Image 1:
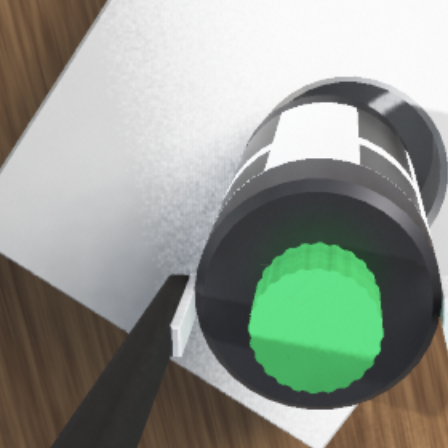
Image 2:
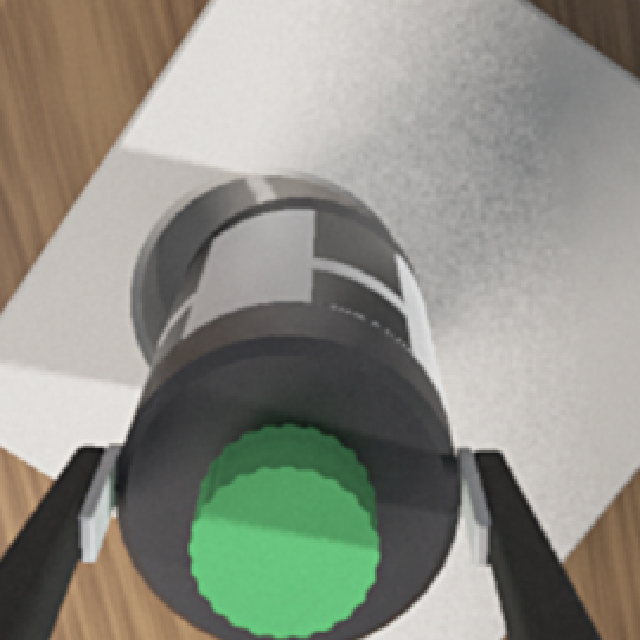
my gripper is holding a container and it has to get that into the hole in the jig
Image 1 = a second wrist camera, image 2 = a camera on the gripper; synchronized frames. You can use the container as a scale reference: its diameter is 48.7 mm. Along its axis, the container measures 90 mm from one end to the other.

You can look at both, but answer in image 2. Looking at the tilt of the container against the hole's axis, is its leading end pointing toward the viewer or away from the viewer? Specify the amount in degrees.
toward, 1°
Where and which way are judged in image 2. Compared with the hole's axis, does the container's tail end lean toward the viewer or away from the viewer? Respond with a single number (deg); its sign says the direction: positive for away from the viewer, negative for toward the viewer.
1
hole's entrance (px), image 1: [348, 173]
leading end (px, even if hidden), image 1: [326, 177]
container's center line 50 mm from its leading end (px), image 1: [321, 246]
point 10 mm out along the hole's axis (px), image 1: [348, 185]
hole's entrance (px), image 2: [270, 305]
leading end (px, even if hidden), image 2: [300, 311]
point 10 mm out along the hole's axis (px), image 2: [268, 322]
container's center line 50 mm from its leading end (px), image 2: [293, 419]
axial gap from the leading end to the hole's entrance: 3.4 mm
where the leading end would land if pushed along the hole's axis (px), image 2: [301, 305]
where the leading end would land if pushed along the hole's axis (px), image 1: [326, 173]
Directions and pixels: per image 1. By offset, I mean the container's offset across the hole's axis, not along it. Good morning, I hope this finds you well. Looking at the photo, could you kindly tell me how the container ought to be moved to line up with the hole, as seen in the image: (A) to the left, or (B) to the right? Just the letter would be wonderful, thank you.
B
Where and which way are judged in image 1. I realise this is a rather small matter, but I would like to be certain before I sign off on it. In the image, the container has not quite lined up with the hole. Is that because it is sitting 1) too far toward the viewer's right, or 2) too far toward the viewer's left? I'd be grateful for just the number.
2
